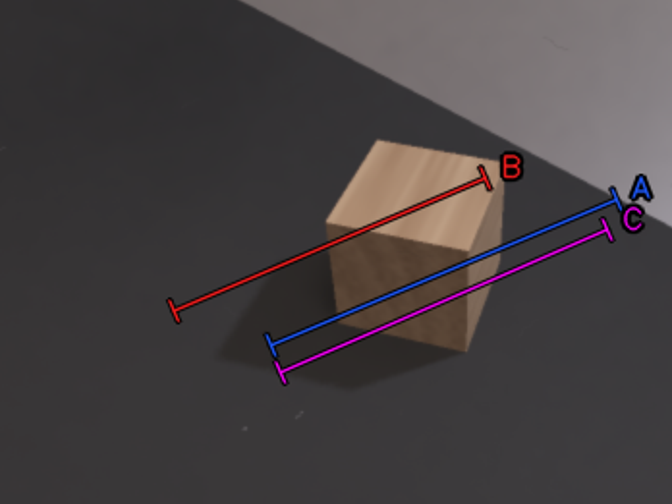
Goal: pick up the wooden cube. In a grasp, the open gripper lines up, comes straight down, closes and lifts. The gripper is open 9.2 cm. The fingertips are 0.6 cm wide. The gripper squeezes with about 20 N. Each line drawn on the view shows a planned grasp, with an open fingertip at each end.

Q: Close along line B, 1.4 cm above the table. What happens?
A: It slips out as the fingers close.
